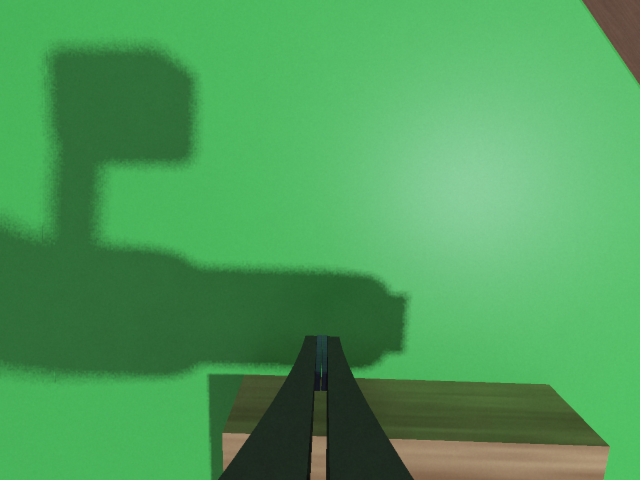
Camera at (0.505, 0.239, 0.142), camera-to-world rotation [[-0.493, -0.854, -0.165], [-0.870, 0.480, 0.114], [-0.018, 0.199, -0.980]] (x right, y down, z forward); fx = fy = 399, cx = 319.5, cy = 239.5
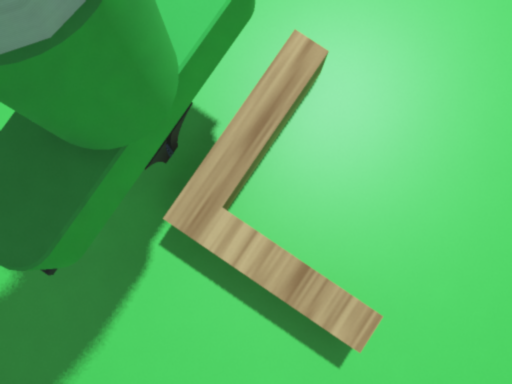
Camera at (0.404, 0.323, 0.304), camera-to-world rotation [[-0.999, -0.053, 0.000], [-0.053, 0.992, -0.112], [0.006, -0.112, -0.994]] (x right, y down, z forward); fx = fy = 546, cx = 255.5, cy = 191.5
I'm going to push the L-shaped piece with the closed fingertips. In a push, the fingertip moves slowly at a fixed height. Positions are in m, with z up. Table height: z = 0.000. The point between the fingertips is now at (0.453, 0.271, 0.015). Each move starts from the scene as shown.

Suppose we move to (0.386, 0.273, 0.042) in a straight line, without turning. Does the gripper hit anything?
Yes

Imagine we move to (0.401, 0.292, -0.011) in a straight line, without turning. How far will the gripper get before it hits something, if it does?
About 0.018 m

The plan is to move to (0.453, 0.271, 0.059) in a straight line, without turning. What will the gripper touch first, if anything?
Nothing

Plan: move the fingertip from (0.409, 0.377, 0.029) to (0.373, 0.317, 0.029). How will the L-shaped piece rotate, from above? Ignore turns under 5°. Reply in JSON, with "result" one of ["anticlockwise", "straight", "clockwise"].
{"result": "anticlockwise"}

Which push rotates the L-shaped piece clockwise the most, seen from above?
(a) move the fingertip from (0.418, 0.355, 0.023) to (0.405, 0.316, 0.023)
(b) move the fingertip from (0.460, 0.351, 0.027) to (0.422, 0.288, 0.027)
(b)

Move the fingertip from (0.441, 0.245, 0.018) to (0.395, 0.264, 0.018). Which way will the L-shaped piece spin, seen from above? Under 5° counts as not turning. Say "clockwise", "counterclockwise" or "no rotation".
clockwise

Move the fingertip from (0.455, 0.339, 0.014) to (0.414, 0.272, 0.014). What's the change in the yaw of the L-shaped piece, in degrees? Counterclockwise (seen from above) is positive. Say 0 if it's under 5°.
-31

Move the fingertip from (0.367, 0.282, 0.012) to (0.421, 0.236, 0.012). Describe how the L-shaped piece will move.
It slides, and turns counterclockwise by about 20° (seen from above).

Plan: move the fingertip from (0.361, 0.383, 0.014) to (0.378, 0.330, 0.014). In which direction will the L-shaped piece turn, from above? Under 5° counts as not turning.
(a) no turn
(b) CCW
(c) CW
b

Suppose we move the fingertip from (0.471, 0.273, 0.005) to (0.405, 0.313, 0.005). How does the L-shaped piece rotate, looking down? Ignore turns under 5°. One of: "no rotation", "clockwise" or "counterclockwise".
counterclockwise

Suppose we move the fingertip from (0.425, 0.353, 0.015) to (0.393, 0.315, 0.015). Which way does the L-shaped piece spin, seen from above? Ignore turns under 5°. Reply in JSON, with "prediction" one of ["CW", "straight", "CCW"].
{"prediction": "CCW"}

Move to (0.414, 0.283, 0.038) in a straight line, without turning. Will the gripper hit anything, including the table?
Yes
